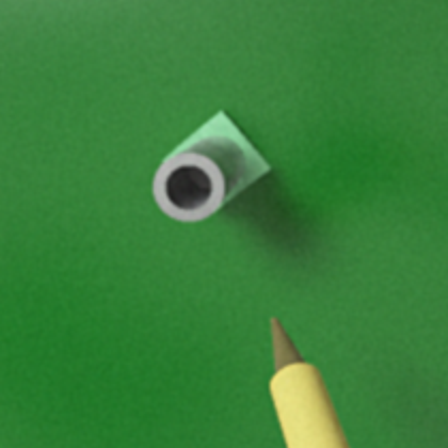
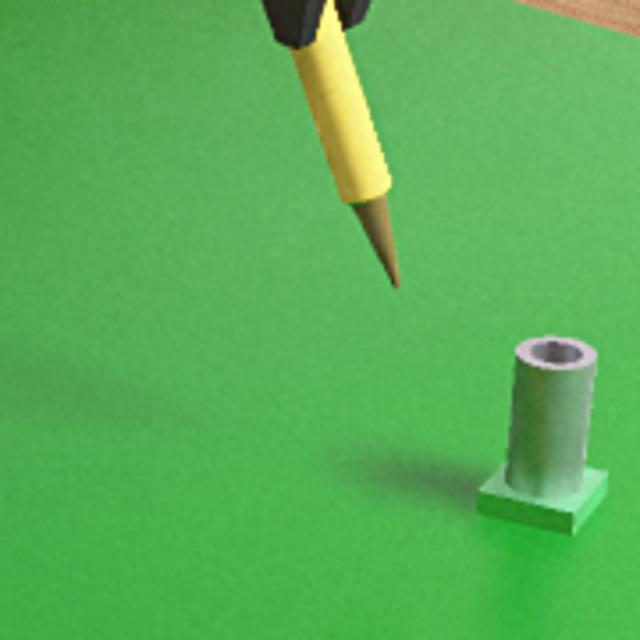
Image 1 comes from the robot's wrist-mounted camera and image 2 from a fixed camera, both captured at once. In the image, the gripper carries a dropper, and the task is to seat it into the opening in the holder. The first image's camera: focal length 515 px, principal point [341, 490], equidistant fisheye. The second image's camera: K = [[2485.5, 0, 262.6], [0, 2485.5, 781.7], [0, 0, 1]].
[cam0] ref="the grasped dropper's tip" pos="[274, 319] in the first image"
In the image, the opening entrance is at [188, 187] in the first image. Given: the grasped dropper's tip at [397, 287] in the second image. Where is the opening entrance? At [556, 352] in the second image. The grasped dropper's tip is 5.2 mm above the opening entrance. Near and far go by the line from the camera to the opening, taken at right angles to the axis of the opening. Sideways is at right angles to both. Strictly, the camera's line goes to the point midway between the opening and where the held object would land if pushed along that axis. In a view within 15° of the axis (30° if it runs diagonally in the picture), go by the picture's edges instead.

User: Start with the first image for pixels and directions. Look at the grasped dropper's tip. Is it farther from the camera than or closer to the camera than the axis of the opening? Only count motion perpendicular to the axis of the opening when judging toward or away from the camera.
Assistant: farther

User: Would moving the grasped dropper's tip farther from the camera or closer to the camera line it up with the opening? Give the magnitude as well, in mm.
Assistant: 18.8 mm closer

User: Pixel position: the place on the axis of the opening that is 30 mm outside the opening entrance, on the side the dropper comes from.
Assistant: [144, 229]

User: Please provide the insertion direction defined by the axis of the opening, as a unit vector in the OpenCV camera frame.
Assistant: [0.00, -0.73, 0.68]

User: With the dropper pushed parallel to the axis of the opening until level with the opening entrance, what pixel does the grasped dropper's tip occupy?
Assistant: [276, 310]

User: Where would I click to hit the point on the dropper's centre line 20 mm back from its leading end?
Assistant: [294, 377]

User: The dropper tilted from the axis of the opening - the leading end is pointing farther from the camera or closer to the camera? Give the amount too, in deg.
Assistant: 1° closer

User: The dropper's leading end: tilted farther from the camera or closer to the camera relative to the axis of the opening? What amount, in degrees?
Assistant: 1° closer

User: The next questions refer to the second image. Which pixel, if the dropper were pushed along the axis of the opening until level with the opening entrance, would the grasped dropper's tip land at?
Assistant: [396, 311]

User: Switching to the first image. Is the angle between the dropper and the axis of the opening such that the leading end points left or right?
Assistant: left

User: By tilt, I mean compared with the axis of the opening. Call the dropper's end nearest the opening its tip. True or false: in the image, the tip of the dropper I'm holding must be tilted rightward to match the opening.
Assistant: True

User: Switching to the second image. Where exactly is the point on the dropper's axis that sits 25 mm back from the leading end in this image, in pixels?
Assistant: [360, 175]

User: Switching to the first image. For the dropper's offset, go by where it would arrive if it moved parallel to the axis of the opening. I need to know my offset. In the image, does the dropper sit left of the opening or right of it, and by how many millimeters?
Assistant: Right of it, 31.7 mm

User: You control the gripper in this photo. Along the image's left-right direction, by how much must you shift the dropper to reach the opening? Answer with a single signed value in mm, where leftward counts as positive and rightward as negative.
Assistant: +31.7 mm

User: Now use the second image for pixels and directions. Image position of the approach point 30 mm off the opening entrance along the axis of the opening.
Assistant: [570, 209]
